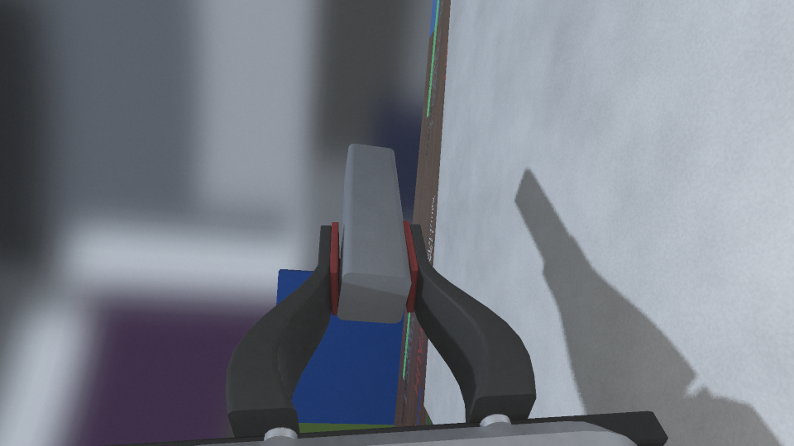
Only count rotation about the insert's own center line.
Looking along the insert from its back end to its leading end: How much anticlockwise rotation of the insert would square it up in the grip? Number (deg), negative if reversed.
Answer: +7
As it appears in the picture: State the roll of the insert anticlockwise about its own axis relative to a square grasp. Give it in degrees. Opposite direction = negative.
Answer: -7
